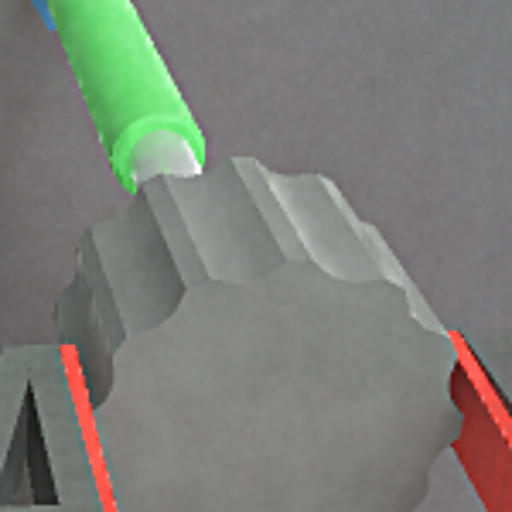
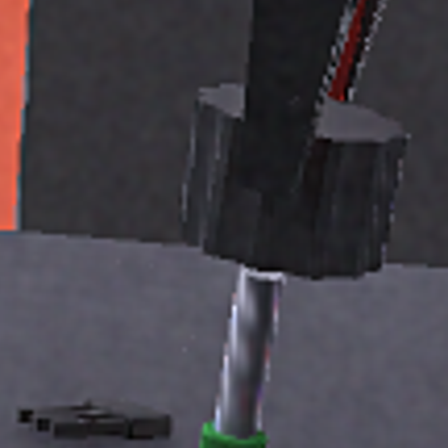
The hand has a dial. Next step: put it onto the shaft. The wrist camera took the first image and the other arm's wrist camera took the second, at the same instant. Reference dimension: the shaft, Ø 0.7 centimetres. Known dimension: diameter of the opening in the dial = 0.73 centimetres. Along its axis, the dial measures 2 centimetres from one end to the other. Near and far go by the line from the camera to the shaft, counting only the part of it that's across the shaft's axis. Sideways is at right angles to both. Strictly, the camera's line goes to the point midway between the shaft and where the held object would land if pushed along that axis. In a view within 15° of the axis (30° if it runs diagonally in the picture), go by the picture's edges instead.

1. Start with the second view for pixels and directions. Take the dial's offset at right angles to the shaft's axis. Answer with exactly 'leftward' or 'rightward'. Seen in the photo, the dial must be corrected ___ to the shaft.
leftward

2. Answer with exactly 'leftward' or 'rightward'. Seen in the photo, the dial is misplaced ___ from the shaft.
rightward
